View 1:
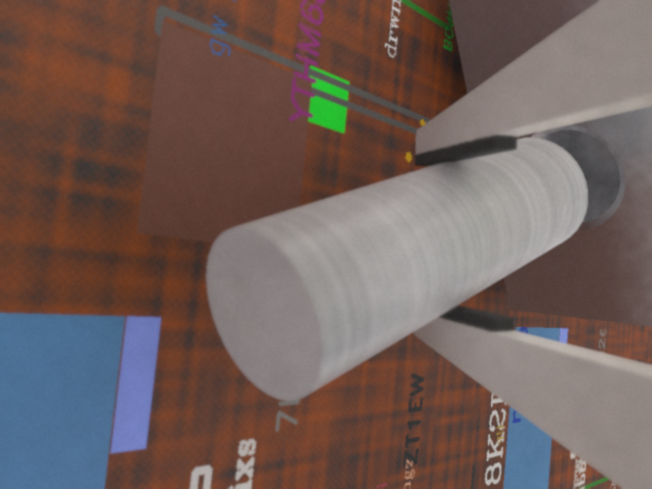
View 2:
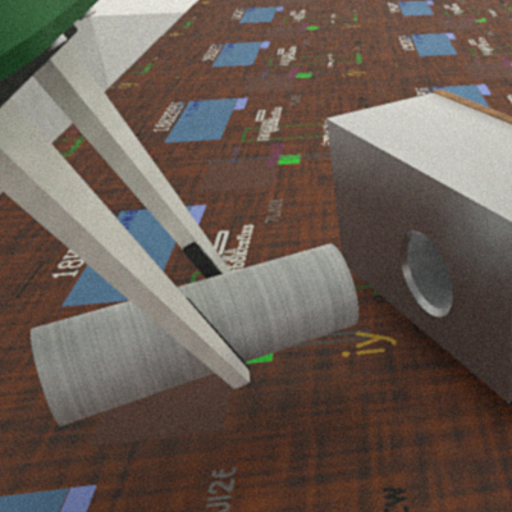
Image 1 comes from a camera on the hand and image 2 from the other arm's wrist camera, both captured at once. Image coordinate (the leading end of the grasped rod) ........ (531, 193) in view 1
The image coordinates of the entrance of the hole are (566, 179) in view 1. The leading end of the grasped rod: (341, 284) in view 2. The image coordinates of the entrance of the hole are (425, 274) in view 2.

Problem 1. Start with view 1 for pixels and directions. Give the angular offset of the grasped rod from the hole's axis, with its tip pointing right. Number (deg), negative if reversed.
3

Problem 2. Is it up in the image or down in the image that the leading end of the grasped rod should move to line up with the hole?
down

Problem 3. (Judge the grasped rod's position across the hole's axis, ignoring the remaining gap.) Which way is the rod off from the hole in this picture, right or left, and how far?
Right, 2.6 mm

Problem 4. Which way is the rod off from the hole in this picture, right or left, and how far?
Right, 2.6 mm

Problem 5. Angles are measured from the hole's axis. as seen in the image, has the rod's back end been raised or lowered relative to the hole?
it's been raised.

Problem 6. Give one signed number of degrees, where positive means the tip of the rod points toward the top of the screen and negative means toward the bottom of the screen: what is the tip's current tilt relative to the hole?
-6

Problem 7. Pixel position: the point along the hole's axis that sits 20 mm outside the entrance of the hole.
(535, 202)

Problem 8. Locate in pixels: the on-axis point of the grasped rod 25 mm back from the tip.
(478, 217)

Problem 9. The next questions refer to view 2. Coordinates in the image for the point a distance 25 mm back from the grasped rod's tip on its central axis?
(268, 307)

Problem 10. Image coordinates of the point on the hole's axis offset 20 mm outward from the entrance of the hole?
(377, 293)

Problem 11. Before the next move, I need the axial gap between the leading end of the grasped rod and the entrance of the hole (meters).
0.0304

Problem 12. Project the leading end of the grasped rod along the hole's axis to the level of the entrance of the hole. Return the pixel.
(415, 255)

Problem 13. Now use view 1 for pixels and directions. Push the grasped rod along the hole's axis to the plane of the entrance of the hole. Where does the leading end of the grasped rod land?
(580, 159)

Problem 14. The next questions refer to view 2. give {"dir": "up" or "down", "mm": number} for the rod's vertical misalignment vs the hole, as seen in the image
{"dir": "up", "mm": 7.5}

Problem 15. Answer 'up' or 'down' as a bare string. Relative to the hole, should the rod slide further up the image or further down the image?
down
